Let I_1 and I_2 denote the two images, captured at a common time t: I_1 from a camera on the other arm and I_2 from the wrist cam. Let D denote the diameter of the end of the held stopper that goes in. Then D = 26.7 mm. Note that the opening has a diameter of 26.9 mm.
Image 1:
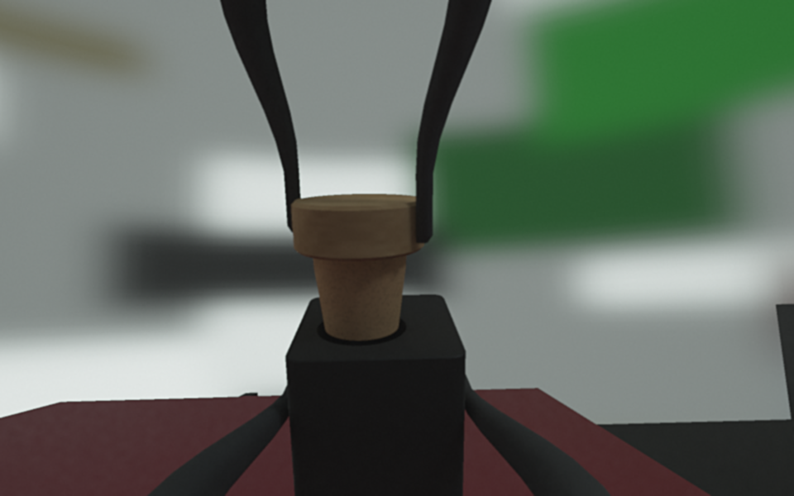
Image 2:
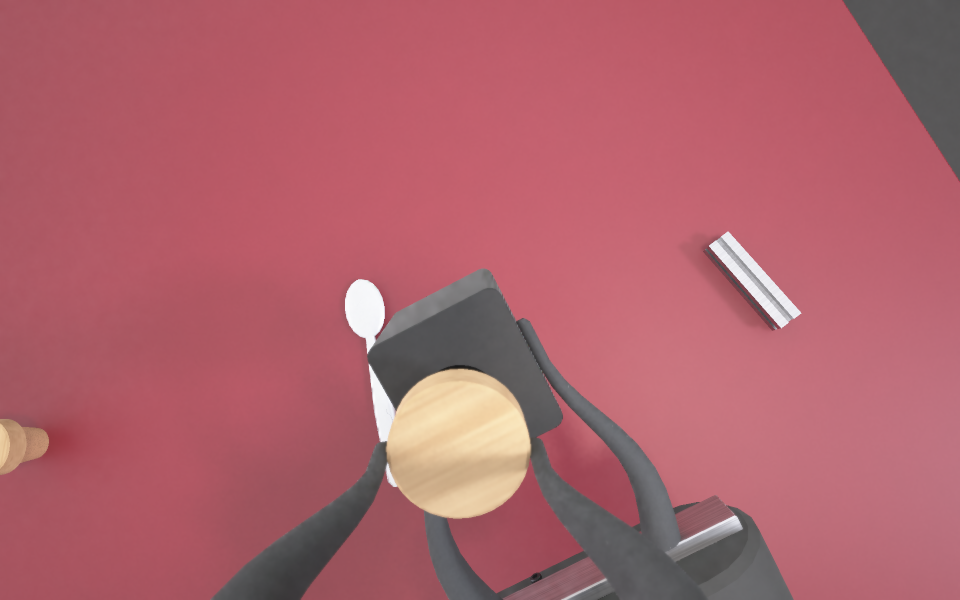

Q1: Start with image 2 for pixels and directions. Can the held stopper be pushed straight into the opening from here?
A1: Yes. It's lined up and straight, so slide it straight in.
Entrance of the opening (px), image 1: [361, 327]
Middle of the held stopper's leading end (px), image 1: [362, 326]
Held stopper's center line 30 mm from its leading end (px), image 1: [359, 227]
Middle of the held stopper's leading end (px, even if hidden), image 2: [460, 405]
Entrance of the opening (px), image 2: [460, 405]
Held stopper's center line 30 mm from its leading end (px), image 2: [459, 440]
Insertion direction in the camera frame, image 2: [-0.03, -0.15, 0.99]
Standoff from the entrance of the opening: 0.3 mm
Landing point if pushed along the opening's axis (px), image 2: [460, 404]
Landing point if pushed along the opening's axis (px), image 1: [362, 327]
